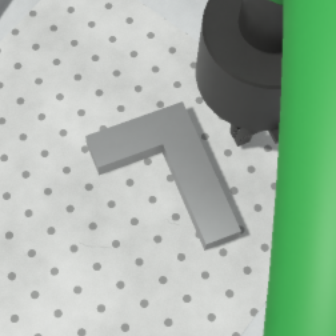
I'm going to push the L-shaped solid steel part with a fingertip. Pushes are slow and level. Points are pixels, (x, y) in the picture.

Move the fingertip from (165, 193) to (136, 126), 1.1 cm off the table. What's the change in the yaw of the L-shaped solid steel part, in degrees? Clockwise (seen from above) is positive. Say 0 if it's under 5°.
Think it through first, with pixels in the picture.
In the picture, it goes mostly up.
The center of mass is at (171, 164).
The push's line passes left of the center of mass.
Pushing up, left of the center of mass, turns it clockwise.
Answer: 9
